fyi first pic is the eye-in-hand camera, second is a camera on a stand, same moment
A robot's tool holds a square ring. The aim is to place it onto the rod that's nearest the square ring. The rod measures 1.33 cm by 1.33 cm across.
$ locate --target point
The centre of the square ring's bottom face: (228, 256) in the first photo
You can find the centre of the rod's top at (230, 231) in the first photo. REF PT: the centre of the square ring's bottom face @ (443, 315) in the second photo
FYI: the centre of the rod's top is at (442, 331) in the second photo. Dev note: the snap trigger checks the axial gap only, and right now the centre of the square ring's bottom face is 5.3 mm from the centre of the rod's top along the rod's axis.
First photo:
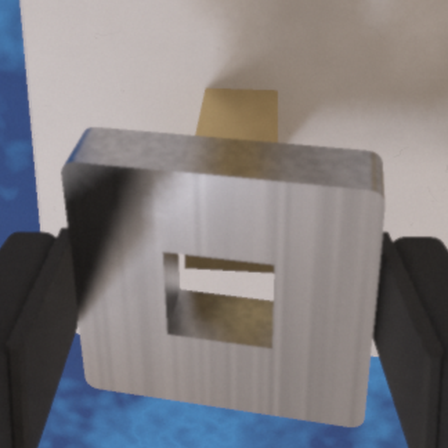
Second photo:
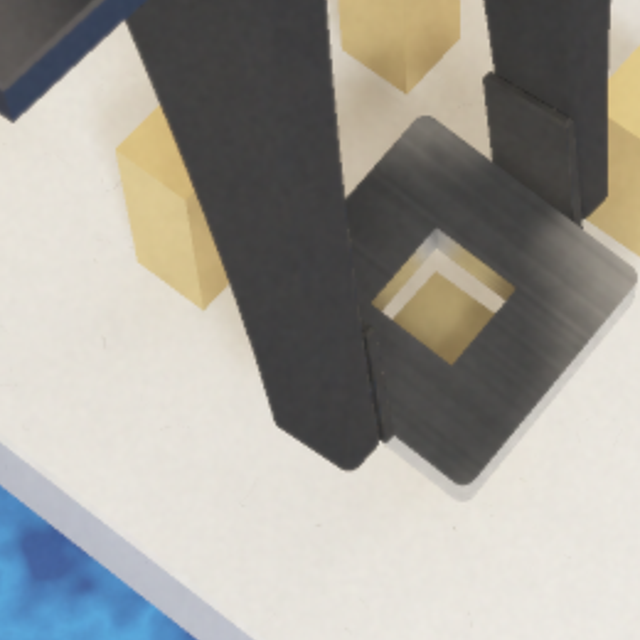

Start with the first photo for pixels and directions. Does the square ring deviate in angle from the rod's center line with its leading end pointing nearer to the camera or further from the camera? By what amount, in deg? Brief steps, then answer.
If it were straight, the square ring would be seen about 37° from end-on
It's seen about 43° from end-on
Its back end leans 43 - 37 = 6° further from the camera, so its leading end points nearer to the camera
=> Nearer, 6°
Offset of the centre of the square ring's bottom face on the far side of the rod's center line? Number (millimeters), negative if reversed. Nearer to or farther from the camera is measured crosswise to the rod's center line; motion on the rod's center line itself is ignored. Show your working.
The first photo: leading end at (228, 256), rod at (230, 231)
The second photo: leading end at (443, 315), rod at (442, 331)
Let g be the gap along the axis, d the offset away from the first photo's camera, and s the offset to the right in the first photo
s ≈ 0.0 mm
In the first photo it looks 3.2 mm out along the axis: 0.57 g + 0.82 d = 3.2
In the second photo it looks 2.2 mm out along the axis: 0.44 g - 0.63 d + 0.64 s = 2.2
Solving: g = 5.3 mm, d = 0.2 mm
=> 0.2
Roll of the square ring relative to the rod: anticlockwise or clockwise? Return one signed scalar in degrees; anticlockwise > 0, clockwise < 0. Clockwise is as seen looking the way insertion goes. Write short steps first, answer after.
Across its leading end, its midline runs from (93, 240) to (372, 273)
Matched to the rod, that would run from (93, 240) to (372, 273)
So it's rolled about 0°
=> 0
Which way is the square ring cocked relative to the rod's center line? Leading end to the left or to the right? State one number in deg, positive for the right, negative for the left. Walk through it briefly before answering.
Leading end at (228, 256)
10 mm back along its center line: (216, 312)
If it were straight, that would be at (223, 307)
The difference has a component of 7.0 px to the left
At about 8.13 px/mm, that's 7.0 / 8.13 = 0.9 mm
Its back end leans asin(0.9 / 10) = 5° that way, so its leading end points to the right
=> 5
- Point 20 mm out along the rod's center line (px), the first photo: (220, 333)
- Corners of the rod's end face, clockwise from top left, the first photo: (183, 189), (278, 193), (276, 273), (184, 268)
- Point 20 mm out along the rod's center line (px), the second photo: (440, 264)
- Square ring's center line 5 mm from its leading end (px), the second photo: (443, 303)
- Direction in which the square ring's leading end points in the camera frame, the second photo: [-0.05, 0.43, 0.90]
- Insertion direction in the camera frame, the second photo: [-0.03, 0.55, 0.84]
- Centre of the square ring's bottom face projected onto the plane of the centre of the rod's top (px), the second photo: (444, 332)
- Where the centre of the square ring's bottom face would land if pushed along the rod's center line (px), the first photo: (230, 233)
